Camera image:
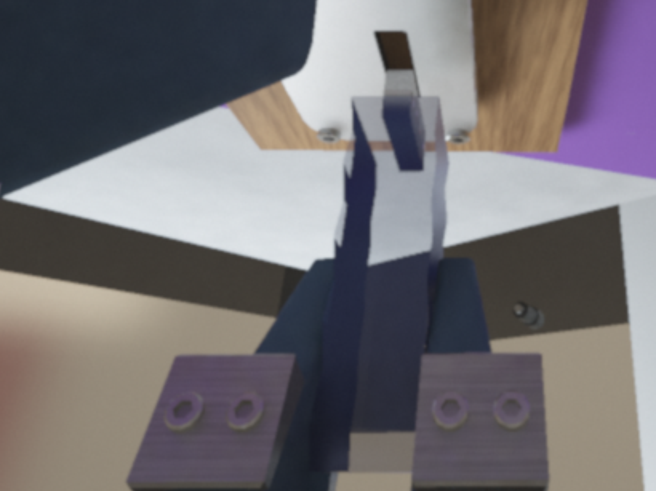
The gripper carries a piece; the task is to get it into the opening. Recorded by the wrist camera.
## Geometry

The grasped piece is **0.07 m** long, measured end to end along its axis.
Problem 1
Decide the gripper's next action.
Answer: Shift the piece 2.7 mm left and 0.7 mm away from the camera. Then guide it straight in.
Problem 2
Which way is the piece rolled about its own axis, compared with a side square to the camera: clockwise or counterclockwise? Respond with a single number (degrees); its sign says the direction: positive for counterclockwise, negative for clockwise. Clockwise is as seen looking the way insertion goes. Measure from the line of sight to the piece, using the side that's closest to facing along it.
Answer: +9
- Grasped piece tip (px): [407, 102]
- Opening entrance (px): [398, 67]
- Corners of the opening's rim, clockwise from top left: [372, 30], [407, 30], [421, 97], [391, 97]
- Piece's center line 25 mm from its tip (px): [399, 210]
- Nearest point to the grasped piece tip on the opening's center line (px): [395, 102]
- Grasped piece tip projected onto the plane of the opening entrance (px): [410, 66]
